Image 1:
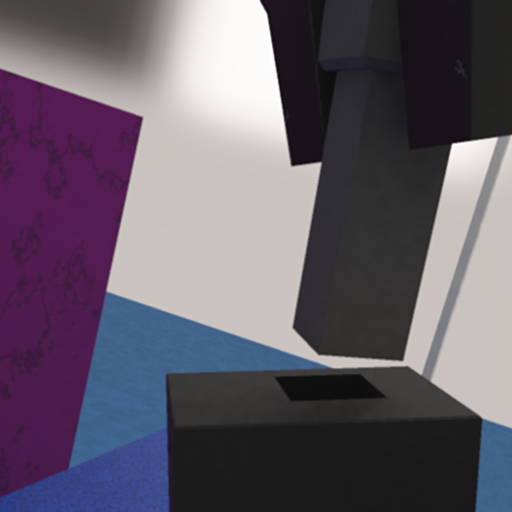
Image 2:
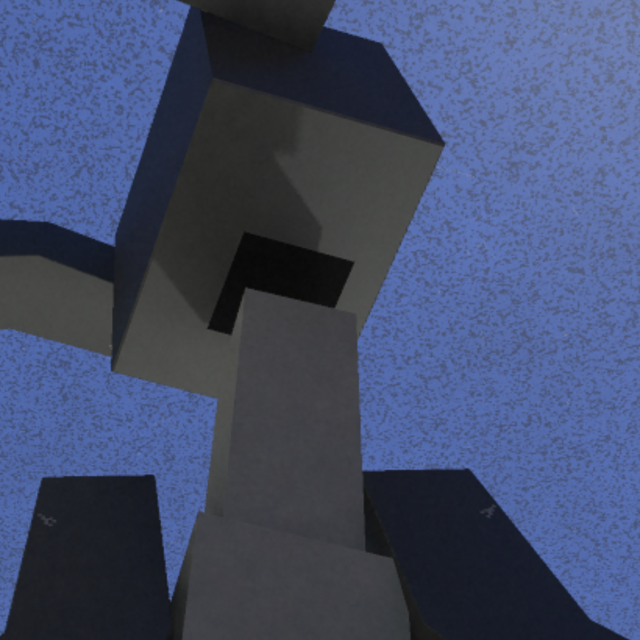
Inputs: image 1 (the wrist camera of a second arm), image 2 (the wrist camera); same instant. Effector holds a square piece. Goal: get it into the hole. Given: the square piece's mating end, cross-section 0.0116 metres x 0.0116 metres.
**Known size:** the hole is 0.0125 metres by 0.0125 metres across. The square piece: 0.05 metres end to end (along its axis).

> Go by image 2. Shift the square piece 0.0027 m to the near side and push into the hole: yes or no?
No. Tilt the square piece's rear end 9° right and 4° to the near side, pivoting on its leading end. Roll it 6° clockwise, as seen from its rear end. Then make that move, and push it straight in.
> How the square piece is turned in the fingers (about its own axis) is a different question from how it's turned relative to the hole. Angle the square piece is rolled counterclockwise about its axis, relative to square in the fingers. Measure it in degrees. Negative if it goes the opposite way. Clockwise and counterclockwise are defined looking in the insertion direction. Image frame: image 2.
-10
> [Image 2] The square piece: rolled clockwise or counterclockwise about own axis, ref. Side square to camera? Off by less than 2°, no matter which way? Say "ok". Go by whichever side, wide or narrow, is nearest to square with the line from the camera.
Clockwise
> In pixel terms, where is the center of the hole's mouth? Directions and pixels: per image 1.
(327, 386)
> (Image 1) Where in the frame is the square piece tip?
(345, 344)
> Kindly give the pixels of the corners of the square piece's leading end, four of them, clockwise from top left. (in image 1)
(292, 328), (369, 334), (403, 361), (318, 355)
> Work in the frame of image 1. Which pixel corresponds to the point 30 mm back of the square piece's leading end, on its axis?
(392, 111)
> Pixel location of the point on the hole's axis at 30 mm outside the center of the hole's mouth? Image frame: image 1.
(333, 156)
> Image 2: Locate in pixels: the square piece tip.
(286, 344)
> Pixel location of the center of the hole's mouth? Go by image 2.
(279, 295)
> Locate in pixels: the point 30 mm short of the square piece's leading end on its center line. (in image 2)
(277, 558)
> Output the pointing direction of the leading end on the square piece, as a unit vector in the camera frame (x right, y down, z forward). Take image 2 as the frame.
[0.16, -0.51, 0.84]
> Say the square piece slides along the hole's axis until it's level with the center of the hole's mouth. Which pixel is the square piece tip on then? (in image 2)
(280, 317)
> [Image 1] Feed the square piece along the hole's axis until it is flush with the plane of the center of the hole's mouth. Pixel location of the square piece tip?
(344, 384)
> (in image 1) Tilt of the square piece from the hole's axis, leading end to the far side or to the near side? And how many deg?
Far side, 4°
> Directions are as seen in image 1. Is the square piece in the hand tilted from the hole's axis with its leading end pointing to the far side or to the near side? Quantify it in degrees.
Far side, 4°
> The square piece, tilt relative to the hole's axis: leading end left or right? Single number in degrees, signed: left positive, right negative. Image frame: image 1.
+9
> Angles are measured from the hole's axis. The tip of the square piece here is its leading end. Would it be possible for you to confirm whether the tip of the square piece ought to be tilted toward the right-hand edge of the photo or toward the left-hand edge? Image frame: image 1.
It ought to be tilted toward the right-hand edge.
